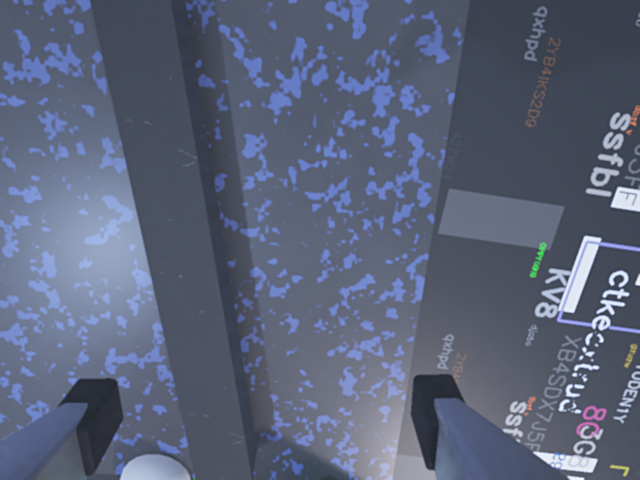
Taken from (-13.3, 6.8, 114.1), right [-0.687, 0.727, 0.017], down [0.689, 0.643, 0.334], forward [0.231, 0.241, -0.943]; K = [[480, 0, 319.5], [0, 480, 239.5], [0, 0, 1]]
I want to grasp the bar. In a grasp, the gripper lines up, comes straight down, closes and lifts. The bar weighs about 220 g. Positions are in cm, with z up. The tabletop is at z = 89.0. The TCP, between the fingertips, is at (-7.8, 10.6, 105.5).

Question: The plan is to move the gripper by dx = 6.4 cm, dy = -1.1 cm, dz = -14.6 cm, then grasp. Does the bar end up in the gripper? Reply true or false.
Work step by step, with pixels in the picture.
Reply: Open fingertips: (135, 281) and (253, 280)
Their height above the table: 1.9 cm
Way in: clear.
The fingers overlap it by 0.9 cm from their tips.
Width at the pads: 3.4 cm
Once gripped, the pads press on it about 5° from head-on.
Weight: about 220 g
Center of mass: (191, 271), 0.3 cm horizontally from the middle of where it's gripped
The pads can hold that.
Answer: true

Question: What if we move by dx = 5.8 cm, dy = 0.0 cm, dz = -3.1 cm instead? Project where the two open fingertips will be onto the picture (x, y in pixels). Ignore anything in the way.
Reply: (45, 451) and (251, 448)

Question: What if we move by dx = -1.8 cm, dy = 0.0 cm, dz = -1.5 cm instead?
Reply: (191, 309) and (454, 307)
